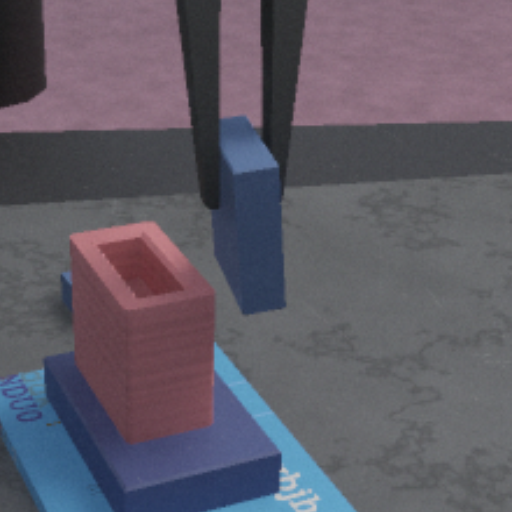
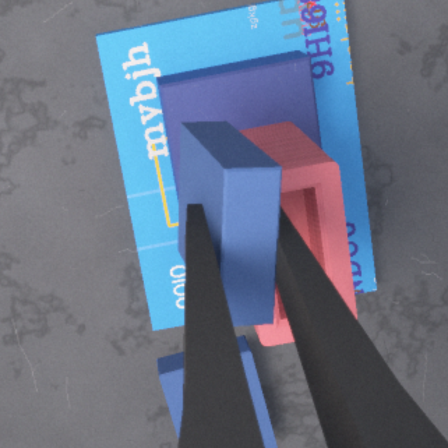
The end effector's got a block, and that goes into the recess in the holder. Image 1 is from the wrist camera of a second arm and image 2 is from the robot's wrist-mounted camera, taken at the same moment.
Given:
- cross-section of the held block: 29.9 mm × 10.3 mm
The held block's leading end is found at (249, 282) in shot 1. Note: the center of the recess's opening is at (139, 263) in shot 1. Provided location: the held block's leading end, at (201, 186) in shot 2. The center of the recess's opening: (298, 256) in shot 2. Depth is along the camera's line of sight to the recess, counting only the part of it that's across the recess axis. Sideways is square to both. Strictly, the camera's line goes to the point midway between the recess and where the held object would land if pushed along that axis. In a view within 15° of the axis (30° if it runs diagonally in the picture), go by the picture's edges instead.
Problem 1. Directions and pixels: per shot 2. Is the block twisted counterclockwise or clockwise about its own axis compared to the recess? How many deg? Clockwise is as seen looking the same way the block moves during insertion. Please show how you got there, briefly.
Across its leading end, its midline runs from (180, 186) to (221, 185)
Matched to the recess, that would run from (181, 190) to (221, 181)
So it's rolled about 11° clockwise
Answer: Clockwise, 11 deg

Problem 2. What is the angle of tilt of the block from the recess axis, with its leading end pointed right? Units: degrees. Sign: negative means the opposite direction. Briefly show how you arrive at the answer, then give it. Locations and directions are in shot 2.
Leading end at (201, 186)
30 mm back along its center line: (239, 235)
If it were straight, that would be at (224, 237)
The difference has a component of 14.5 px right
At about 5.41 px/mm, that's 14.5 / 5.41 = 2.7 mm
Its rear end leans asin(2.7 / 30) = 5° that way, so its leading end points left
Answer: -5

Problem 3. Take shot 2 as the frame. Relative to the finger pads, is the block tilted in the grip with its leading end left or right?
Left

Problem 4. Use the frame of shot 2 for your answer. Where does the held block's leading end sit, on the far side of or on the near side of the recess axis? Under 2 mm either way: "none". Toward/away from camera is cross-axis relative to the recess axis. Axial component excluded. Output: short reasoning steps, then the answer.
Shot 2: leading end at (201, 186), recess at (298, 256)
Shot 1: leading end at (249, 282), recess at (139, 263)
Let g be the gap along the axis, d the offset away from shot 2's camera, and s the offset to the right in shot 2
s ≈ -11.4 mm
In shot 2 it looks -23.9 mm out along the axis: 0.47 g + 0.88 d + 0.06 s = -23.9
In shot 1 it looks -4.8 mm out along the axis: 0.89 g + 0.36 d - 0.29 s = -4.8
Solving: g = 2.0 mm, d = -27.4 mm
Answer: Near side

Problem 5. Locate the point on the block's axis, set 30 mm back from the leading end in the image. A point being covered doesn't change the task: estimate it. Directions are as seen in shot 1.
(241, 168)

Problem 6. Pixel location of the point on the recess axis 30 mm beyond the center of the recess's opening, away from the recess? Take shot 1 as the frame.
(138, 150)

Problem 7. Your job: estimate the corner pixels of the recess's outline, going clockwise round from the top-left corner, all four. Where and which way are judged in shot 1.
(95, 240), (140, 232), (186, 287), (139, 296)

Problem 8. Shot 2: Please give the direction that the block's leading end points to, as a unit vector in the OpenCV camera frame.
[-0.11, -0.22, 0.97]

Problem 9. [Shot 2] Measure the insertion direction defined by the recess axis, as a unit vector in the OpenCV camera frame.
[-0.02, -0.24, 0.97]

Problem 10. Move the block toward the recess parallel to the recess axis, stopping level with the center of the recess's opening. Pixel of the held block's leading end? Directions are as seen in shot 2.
(200, 183)

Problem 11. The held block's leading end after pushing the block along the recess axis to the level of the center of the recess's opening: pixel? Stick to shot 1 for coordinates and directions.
(248, 288)
